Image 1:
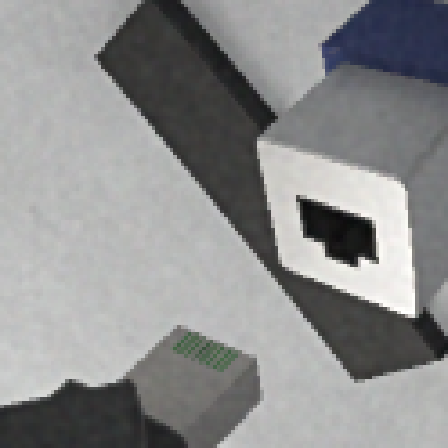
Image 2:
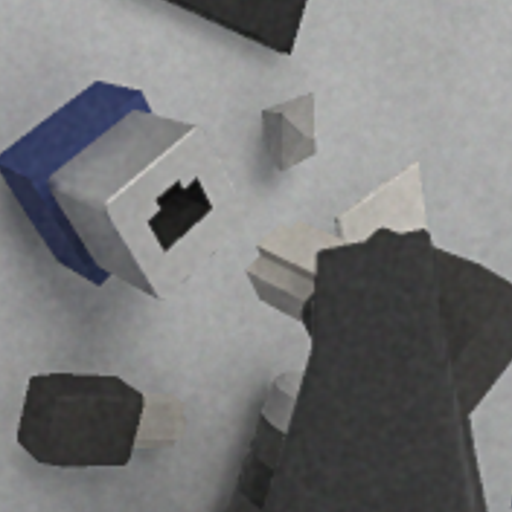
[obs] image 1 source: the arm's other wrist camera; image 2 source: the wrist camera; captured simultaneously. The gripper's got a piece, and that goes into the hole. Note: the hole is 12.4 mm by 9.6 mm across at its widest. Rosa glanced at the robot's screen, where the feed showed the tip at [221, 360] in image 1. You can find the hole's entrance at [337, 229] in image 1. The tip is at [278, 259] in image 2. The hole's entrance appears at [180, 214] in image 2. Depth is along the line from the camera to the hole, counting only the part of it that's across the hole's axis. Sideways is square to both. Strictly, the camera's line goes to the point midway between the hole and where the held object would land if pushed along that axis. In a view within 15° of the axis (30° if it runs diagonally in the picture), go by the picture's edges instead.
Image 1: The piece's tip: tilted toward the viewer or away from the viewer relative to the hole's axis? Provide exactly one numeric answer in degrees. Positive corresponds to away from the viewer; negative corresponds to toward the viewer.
4
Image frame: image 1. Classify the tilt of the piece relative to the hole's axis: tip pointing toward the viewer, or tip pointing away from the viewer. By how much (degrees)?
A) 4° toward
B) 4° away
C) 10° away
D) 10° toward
B
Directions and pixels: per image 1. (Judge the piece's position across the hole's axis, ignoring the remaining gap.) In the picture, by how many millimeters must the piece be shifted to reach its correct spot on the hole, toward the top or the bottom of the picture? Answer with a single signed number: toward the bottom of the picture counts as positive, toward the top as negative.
-1.0 mm
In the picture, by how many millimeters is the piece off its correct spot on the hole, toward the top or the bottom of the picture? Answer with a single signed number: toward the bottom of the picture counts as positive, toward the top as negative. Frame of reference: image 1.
+1.0 mm
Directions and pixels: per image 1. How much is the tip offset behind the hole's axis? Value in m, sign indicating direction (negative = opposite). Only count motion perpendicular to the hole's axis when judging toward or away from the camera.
-0.0007
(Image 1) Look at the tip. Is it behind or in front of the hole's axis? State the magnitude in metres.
0.0007 m in front
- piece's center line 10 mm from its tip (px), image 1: [166, 414]
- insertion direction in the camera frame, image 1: [0.73, -0.56, 0.39]
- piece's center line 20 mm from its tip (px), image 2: [379, 308]
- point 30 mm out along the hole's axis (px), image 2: [303, 262]
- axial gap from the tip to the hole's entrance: 0.0257 m
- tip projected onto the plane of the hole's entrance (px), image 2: [175, 218]
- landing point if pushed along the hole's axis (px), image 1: [345, 232]
